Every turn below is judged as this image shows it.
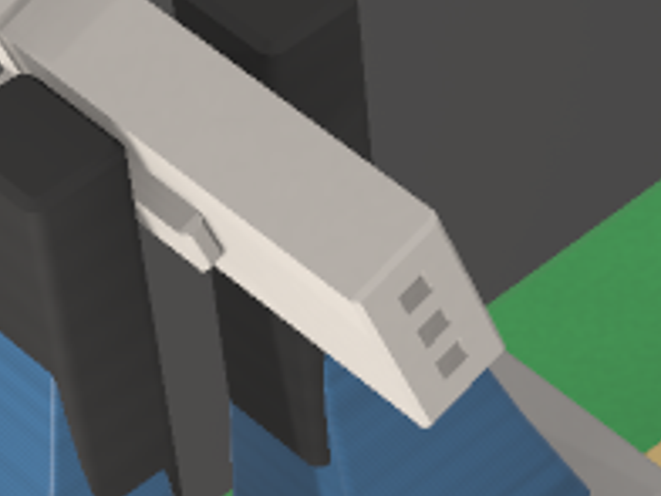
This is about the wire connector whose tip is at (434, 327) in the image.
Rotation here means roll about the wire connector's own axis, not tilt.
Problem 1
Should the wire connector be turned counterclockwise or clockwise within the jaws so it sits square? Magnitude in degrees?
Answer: clockwise, 18 degrees
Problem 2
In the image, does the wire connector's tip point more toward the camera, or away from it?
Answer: toward
